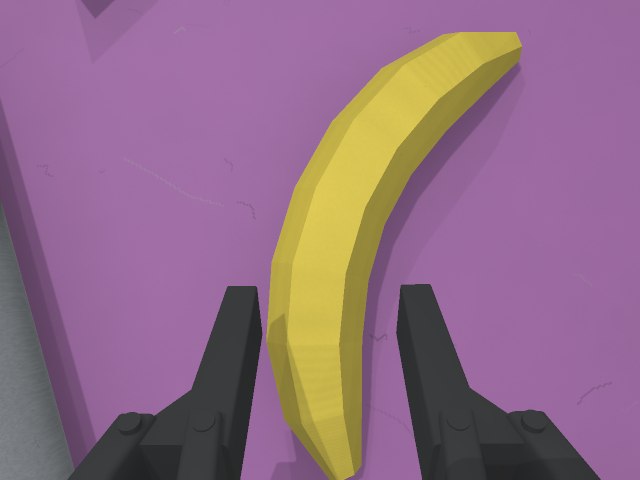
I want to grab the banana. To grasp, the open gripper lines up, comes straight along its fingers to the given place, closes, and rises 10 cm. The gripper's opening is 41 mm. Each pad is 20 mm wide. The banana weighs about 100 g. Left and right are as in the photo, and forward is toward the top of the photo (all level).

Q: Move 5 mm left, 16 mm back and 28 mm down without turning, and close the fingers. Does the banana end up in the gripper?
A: Yes.
